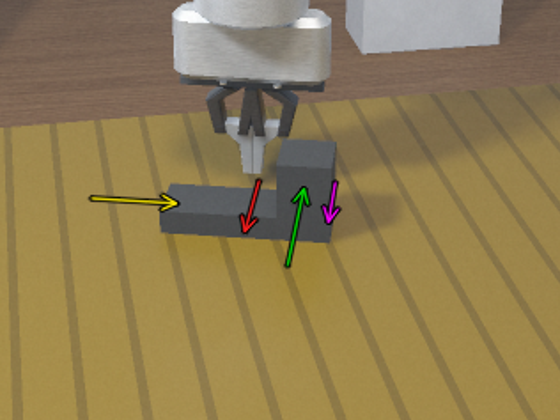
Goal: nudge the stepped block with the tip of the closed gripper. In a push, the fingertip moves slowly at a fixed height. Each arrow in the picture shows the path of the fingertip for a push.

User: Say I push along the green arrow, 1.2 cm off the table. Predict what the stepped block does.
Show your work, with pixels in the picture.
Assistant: The push goes from (287, 265) to (303, 188).
In the picture, it goes mostly up.
The center of mass is at (272, 198). Projected to the push's height, it's at (272, 208).
The push's line passes right of the center of mass.
Pushing up, right of the center of mass, turns it counterclockwise.
Answer: It slides, and turns counterclockwise by about 40° (seen from above).
